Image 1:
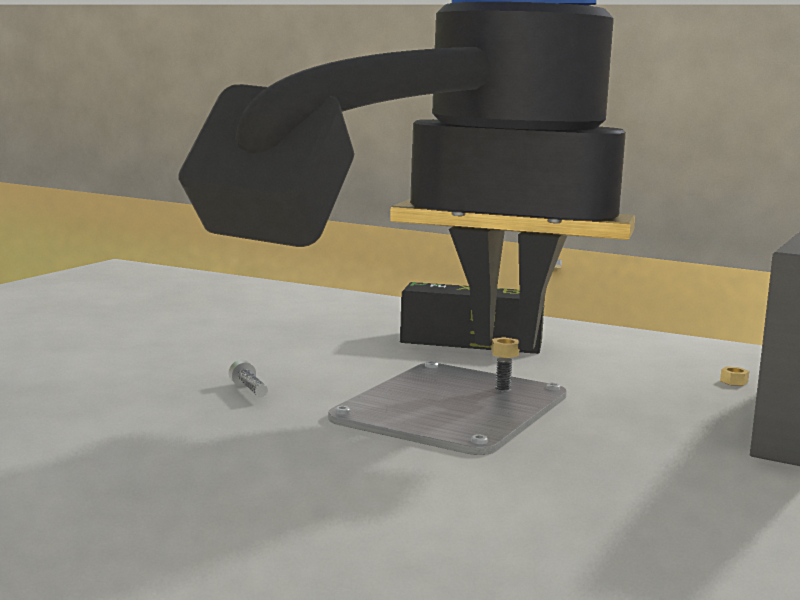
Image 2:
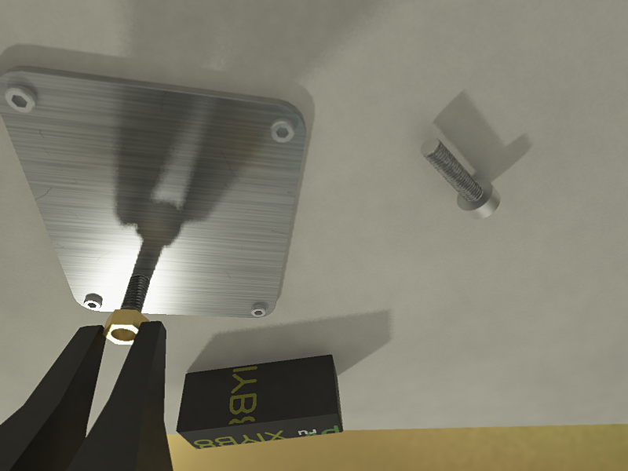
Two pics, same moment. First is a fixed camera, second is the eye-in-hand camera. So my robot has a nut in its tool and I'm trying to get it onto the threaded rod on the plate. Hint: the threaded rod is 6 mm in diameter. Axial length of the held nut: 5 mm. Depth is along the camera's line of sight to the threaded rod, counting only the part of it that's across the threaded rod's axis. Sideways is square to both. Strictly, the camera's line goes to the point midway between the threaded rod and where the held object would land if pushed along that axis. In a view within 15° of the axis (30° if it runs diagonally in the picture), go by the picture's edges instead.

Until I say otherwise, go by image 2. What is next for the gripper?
It's lined up and straight, so push it straight on.
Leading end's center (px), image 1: [505, 354]
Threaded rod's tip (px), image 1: [504, 359]
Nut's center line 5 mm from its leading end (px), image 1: [505, 341]
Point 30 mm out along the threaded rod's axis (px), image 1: [509, 280]
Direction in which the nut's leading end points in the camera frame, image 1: [-0.03, 0.97, 0.22]
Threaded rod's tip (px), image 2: [130, 312]
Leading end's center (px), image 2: [128, 318]
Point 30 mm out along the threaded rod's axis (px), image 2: [95, 423]
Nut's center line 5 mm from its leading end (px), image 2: [123, 334]
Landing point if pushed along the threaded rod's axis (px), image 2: [130, 313]
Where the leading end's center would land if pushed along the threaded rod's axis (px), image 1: [504, 359]
